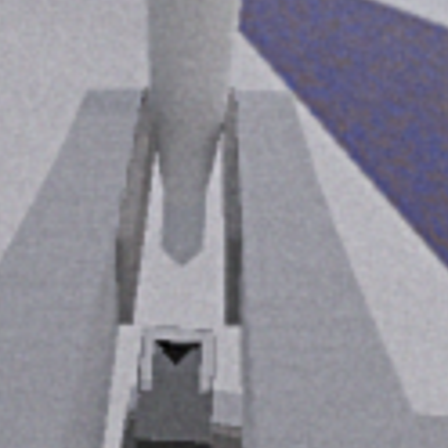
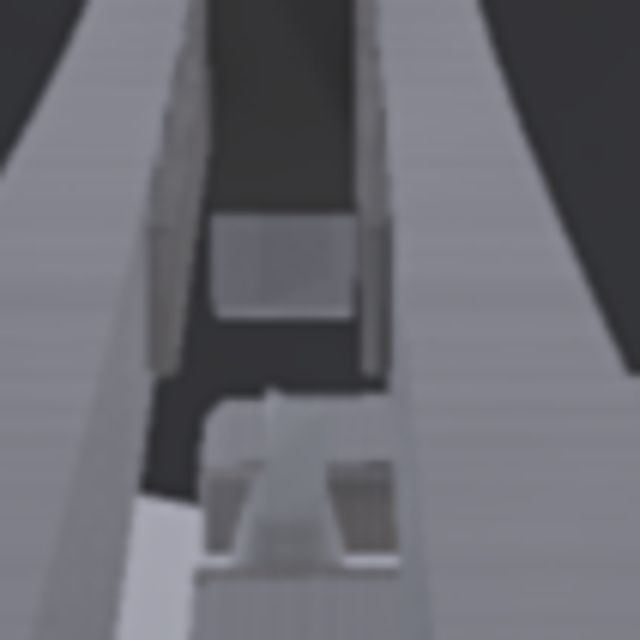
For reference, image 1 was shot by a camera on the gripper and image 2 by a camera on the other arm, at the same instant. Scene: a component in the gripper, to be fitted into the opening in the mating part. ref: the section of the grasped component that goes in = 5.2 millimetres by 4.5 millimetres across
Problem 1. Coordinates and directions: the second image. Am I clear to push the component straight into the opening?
Yes. It's lined up and straight, so guide it straight in.
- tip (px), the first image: (182,255)
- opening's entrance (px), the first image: (177,349)
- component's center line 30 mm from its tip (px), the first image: (192,14)
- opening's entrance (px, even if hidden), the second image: (285,277)
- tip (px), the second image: (286,412)
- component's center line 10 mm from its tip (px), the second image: (287,515)
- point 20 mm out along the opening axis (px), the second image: (287,490)
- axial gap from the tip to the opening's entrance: 12 mm
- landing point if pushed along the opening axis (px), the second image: (285,278)
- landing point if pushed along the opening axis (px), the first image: (178,349)
